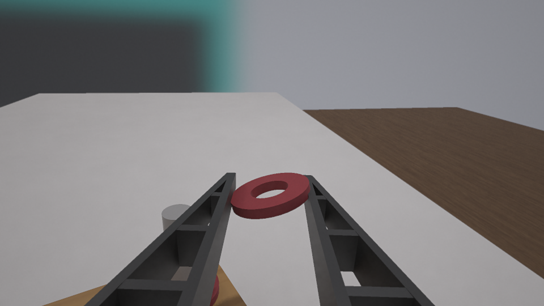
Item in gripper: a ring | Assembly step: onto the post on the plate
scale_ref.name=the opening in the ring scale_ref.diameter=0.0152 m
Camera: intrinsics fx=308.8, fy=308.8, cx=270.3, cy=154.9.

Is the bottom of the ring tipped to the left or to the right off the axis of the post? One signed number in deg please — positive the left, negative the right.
-14

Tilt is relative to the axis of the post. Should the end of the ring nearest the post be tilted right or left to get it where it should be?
left

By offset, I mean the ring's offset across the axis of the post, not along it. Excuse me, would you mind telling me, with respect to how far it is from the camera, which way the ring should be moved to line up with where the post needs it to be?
Farther from the camera

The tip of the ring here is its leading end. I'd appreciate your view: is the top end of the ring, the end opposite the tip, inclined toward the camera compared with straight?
No
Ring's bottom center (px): (271, 198)
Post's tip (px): (177, 211)
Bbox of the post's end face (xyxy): [161, 204, 193, 219]
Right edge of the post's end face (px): (193, 210)
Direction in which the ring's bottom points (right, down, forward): [0.23, 0.93, 0.29]
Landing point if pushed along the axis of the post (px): (270, 217)
